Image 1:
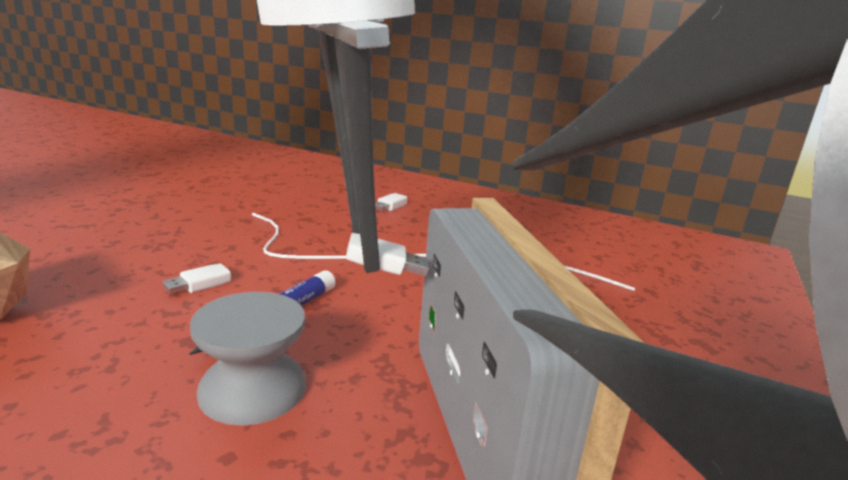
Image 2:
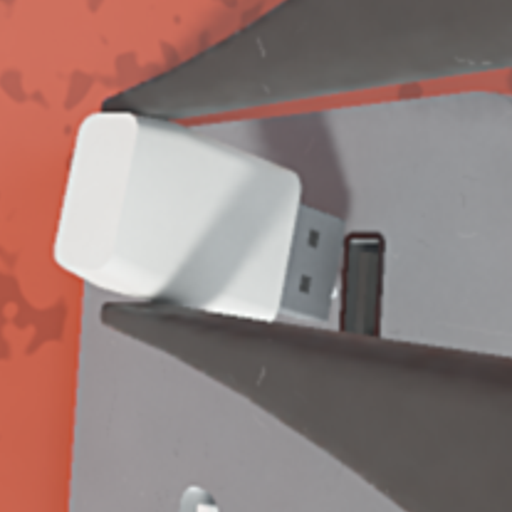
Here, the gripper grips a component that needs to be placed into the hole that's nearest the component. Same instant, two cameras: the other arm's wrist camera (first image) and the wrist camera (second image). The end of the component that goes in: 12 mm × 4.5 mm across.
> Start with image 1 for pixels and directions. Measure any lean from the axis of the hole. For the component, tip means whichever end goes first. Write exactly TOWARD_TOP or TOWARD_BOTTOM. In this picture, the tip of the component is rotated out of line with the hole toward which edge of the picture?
TOWARD_BOTTOM
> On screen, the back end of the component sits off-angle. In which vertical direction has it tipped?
Up
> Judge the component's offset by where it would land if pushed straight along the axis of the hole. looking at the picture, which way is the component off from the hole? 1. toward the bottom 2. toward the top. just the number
1
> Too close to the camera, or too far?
Too far.
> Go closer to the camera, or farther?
Closer.
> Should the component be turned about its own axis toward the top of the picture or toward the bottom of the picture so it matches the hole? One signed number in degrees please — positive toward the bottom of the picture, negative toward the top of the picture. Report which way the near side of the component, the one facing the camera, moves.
-1
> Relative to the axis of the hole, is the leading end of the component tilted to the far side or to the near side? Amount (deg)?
near side, 1°
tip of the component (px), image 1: (426, 267)
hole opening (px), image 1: (436, 265)
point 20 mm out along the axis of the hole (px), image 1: (395, 266)
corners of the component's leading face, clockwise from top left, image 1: (427, 257), (429, 268), (426, 276), (424, 265)
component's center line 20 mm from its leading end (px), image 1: (387, 256)
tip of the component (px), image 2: (321, 270)
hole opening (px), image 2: (361, 293)
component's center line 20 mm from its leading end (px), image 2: (212, 231)
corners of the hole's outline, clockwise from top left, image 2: (349, 240), (379, 240), (373, 347), (343, 344)
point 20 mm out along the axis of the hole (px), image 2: (219, 281)
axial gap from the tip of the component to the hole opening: 4.2 mm
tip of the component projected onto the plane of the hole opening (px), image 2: (350, 272)
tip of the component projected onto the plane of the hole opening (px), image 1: (435, 266)
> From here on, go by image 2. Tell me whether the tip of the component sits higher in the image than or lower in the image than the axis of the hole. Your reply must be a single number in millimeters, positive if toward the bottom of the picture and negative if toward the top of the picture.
-2.2
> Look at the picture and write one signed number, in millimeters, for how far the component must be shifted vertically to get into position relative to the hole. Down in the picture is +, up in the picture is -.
+2.2 mm
